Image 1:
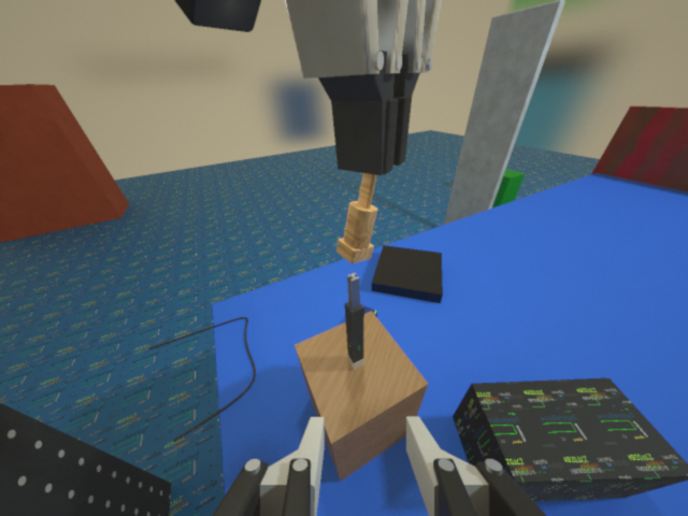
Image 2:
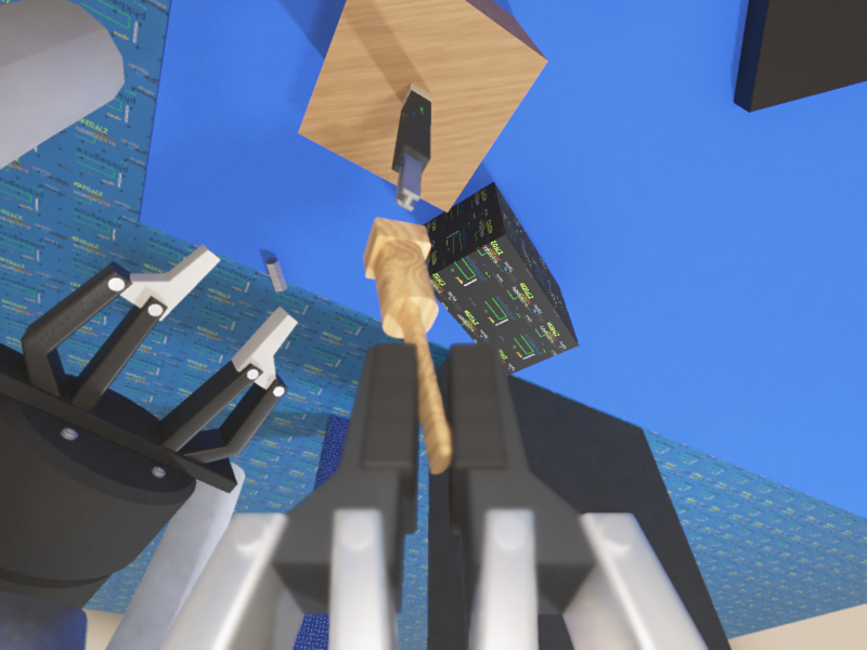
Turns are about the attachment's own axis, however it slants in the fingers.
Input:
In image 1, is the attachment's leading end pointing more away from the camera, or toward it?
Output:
Away
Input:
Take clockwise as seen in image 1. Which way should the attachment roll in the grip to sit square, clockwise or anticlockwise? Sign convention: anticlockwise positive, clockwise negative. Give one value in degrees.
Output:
20
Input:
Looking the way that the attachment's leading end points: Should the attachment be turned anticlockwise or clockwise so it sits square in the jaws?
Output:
Anticlockwise
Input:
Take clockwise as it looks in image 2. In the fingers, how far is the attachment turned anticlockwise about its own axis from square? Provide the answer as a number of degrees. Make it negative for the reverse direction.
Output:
-20
